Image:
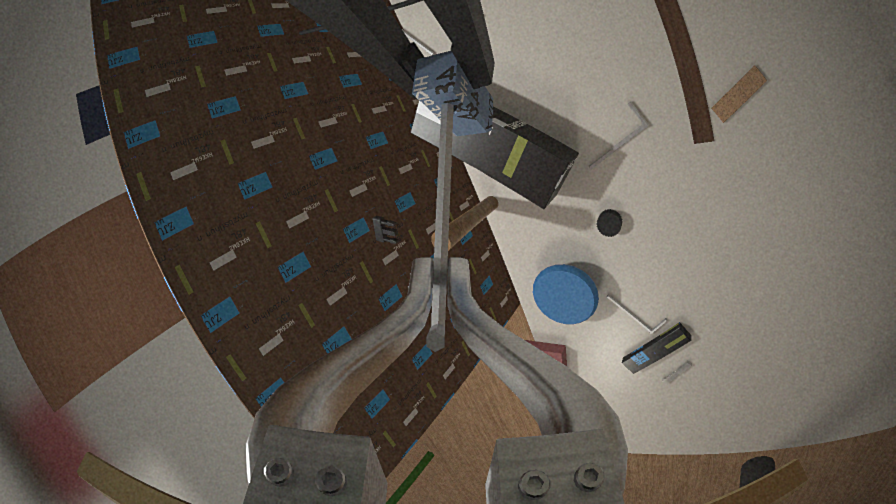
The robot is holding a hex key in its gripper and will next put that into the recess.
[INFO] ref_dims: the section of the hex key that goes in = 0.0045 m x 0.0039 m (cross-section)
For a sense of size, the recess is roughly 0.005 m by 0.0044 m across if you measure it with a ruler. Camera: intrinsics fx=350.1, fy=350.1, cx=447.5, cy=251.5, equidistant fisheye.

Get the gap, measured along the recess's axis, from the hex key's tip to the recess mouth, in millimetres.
0.2

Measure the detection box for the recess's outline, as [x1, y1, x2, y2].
[443, 106, 458, 113]

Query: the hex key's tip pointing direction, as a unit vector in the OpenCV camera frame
[0.04, -0.99, 0.12]

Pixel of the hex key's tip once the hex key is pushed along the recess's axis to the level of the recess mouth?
(447, 105)

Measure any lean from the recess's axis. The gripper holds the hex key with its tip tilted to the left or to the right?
The tip is tilted to the left.

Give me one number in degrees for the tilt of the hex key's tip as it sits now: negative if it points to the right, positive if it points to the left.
+2°

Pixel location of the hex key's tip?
(447, 105)

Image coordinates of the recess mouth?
(450, 109)

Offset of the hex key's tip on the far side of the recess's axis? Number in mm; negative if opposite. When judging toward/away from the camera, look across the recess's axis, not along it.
-2.8

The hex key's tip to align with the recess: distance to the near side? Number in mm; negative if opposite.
-2.8

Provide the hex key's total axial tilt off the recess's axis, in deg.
2
